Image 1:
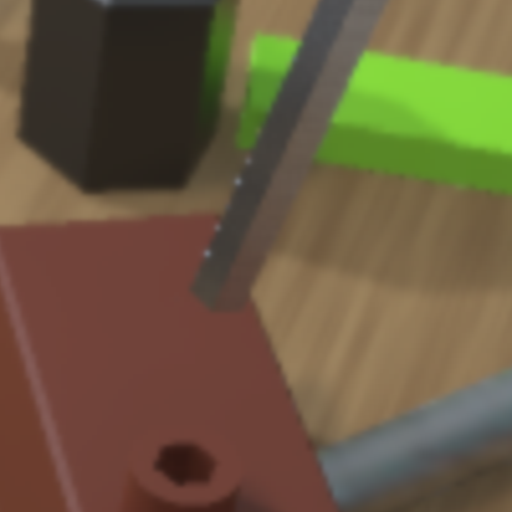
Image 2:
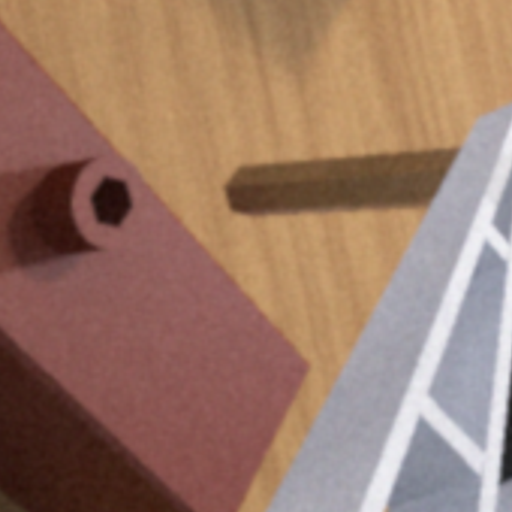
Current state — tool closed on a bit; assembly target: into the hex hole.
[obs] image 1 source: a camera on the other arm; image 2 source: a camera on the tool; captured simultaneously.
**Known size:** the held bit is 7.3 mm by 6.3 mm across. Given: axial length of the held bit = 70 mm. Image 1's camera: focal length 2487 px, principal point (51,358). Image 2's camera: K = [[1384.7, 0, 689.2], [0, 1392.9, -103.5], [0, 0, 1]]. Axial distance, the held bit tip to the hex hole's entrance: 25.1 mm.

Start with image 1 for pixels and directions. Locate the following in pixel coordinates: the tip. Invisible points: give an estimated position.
(217,294)
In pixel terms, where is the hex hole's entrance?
(185,463)
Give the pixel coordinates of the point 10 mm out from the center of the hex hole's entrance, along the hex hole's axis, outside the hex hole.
(197,402)
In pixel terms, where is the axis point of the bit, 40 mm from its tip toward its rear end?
(344,17)
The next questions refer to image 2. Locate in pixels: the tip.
(243,191)
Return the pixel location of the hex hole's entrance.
(111,201)
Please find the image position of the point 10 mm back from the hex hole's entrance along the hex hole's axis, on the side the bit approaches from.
(161,193)
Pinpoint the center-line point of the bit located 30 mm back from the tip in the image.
(388,181)
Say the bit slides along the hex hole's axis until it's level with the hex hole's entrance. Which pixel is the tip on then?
(115,211)
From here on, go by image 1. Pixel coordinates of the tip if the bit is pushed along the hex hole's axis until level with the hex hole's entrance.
(187,455)
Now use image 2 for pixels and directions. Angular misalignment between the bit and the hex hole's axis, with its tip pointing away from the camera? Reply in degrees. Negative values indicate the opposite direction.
10
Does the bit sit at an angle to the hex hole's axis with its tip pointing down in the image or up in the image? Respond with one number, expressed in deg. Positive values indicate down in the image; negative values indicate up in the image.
-3
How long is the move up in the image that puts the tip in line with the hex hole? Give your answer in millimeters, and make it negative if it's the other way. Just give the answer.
1.4
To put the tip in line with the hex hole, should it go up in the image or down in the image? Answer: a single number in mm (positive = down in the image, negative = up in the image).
-1.4
